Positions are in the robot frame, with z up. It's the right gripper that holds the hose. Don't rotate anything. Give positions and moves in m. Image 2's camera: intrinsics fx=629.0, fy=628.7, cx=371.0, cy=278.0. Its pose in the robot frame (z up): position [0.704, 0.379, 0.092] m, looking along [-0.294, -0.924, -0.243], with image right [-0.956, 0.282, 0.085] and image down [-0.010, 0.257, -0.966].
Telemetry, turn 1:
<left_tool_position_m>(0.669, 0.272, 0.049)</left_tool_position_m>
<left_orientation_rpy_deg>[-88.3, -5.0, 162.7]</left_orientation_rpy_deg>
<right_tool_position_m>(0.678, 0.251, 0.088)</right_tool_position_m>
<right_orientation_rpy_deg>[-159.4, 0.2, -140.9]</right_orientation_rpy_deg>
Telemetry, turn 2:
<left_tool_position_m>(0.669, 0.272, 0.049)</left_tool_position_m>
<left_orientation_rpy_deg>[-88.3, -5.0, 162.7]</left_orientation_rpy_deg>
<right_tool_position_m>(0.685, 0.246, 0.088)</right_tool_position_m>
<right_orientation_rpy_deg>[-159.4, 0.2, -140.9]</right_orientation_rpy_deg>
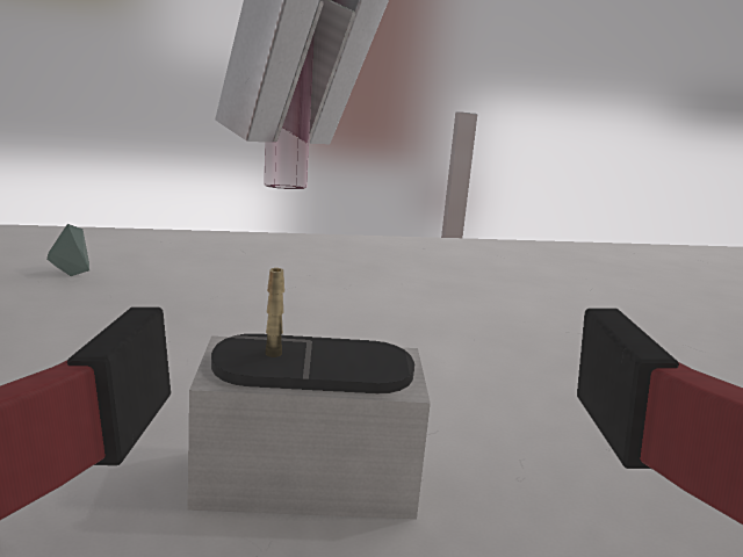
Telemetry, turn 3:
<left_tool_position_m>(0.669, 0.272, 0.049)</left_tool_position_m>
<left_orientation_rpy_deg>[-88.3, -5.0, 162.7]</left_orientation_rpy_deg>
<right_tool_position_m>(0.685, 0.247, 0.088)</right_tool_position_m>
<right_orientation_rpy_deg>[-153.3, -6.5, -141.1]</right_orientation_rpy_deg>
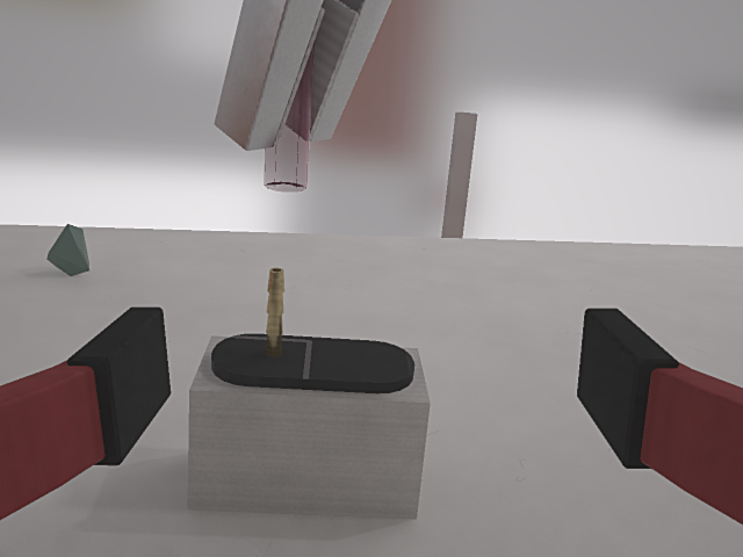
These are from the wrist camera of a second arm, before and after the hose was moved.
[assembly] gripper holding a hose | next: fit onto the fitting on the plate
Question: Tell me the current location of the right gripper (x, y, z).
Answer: (0.685, 0.247, 0.088)
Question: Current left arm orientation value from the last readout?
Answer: [-88.3, -5.0, 162.7]
